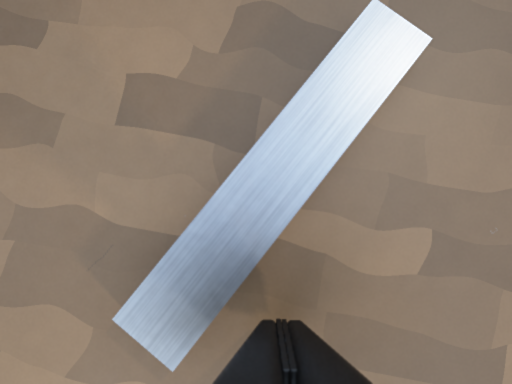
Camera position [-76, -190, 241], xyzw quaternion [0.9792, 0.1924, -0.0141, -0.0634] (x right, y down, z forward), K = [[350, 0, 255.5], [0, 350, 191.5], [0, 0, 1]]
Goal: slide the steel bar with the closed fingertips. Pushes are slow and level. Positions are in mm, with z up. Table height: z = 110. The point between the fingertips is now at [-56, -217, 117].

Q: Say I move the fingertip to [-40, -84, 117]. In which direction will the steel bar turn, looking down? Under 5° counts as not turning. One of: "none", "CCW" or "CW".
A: none

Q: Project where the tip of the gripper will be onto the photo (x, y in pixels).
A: [450, 13]
